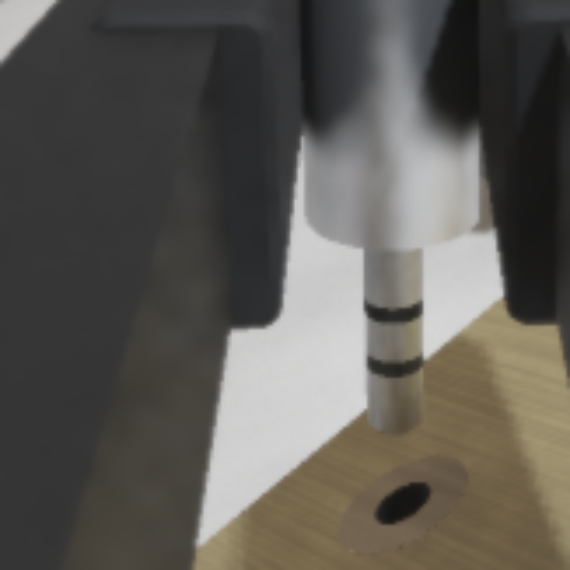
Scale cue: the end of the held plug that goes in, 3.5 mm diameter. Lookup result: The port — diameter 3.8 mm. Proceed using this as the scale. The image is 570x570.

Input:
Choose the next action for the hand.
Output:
Swing the held plug's tail end 25° left and 7° farther from the camera, pivoting on its tip. Move the held plug 1.9 mm left and 2.3 mm closer to the camera. Then slide it straight in.
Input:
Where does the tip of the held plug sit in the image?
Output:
(395, 424)
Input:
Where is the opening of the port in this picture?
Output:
(403, 503)
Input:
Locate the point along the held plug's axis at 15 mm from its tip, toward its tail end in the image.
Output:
(392, 197)
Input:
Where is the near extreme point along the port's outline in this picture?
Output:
(410, 517)
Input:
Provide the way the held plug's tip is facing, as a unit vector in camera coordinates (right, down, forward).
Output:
[0.01, 0.95, 0.30]
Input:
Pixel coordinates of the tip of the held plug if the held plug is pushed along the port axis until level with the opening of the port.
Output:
(421, 471)
